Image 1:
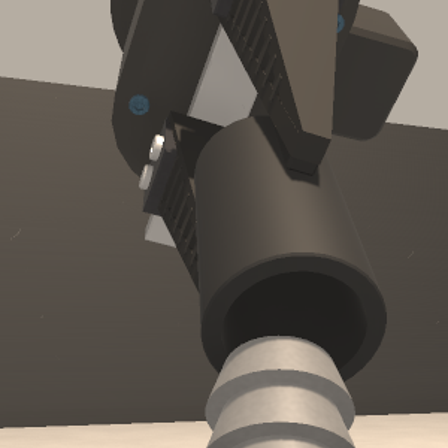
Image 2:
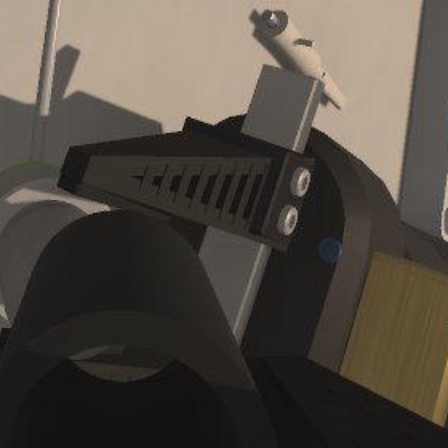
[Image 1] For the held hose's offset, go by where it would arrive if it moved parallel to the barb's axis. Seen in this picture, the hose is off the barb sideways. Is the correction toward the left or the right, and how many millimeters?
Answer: Toward the left, 2 mm
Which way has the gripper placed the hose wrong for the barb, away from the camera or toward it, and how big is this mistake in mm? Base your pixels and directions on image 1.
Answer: Toward the camera, 5 mm.
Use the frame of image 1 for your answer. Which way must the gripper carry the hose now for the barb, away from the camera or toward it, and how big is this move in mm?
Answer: Away from the camera, 5 mm.
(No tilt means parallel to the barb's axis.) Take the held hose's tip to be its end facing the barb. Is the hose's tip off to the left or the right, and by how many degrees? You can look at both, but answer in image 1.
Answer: The right, 6°
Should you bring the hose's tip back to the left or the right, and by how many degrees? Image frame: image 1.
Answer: The left, 6°
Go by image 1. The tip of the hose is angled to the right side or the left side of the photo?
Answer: It is angled to the right side.
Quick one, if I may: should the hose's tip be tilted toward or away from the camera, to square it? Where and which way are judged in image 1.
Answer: Away
